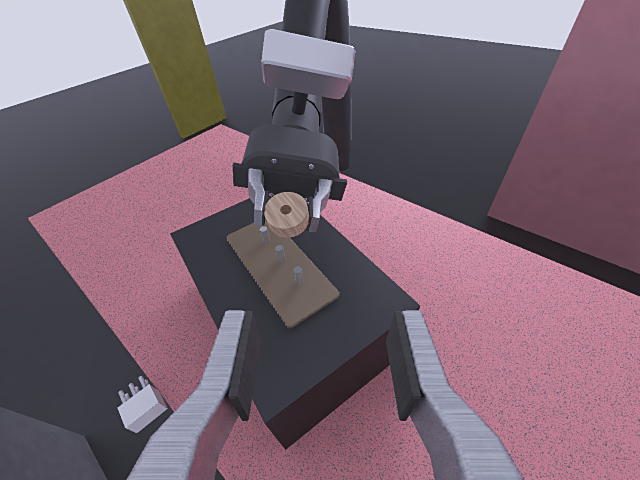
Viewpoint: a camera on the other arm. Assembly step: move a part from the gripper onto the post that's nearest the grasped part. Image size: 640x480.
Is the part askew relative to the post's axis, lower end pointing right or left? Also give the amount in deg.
right, 3°
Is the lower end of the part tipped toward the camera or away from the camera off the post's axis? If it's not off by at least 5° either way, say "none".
away
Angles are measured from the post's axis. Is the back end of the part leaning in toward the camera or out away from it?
toward
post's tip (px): (297, 269)
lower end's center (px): (288, 219)
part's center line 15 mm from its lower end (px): (286, 210)
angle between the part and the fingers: 103°
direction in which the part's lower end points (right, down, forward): [0.05, 0.46, 0.88]
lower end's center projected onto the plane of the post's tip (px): (298, 270)
